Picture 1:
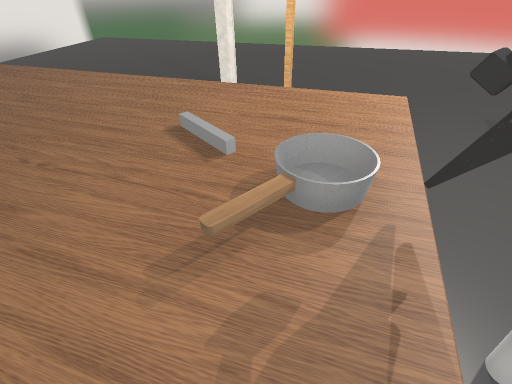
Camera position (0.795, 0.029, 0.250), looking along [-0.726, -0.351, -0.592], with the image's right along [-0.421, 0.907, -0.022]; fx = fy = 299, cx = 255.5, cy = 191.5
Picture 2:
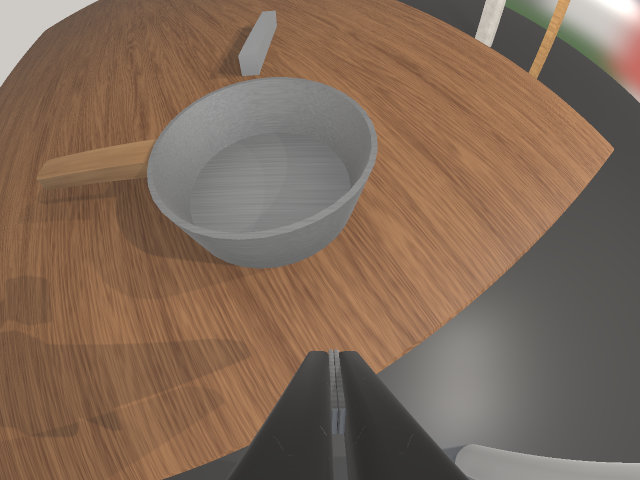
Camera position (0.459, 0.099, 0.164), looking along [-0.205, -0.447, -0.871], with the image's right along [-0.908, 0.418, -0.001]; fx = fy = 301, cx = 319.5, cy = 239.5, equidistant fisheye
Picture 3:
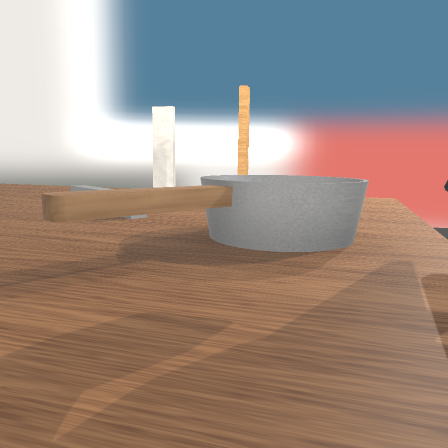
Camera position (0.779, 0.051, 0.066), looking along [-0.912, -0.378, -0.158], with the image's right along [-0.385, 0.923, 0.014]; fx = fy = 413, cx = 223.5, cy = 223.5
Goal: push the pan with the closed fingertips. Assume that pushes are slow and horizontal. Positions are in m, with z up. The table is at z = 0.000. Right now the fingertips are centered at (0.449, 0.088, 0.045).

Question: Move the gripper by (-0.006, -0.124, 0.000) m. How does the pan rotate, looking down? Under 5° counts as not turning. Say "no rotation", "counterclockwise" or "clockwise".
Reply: no rotation

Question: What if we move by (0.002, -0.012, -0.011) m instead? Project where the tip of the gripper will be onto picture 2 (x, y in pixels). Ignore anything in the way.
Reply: (316, 338)

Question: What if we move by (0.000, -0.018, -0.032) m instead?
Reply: (314, 334)
